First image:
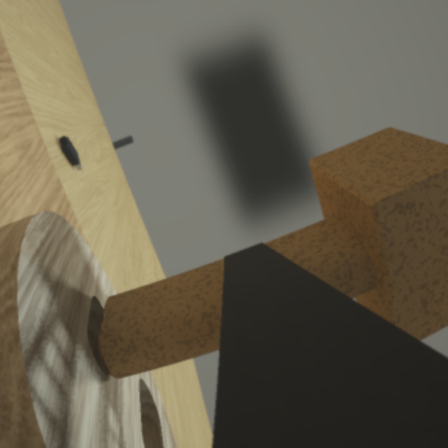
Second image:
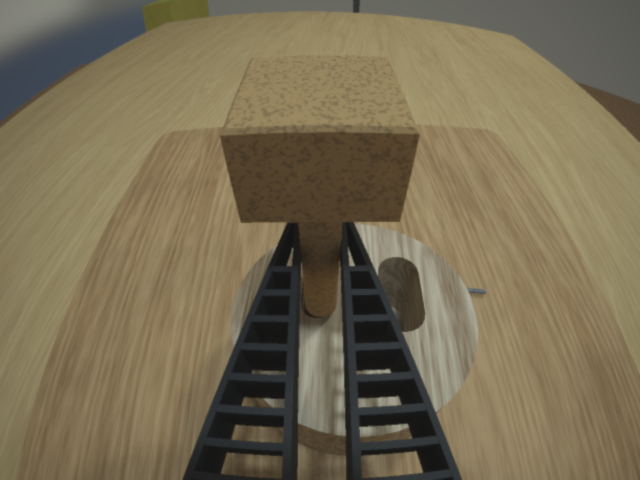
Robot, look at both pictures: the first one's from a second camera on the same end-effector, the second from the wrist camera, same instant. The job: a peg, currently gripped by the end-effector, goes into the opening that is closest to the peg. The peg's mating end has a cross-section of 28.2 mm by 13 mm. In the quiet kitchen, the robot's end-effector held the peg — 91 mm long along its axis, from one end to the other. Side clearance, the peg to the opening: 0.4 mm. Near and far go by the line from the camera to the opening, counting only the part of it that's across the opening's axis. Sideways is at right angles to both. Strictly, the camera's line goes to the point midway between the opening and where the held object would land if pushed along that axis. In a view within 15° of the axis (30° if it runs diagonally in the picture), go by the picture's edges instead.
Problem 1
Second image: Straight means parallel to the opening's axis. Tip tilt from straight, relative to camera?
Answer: 5° away from the camera.
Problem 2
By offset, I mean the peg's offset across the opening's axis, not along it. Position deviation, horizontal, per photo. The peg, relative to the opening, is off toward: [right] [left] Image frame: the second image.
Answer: Right
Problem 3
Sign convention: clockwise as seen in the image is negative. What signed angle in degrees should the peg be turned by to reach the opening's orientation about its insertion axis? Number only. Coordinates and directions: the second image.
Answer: -3
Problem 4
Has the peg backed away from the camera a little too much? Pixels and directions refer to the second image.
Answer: No
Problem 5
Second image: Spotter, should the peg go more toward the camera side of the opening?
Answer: No
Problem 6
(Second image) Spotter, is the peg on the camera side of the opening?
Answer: Yes
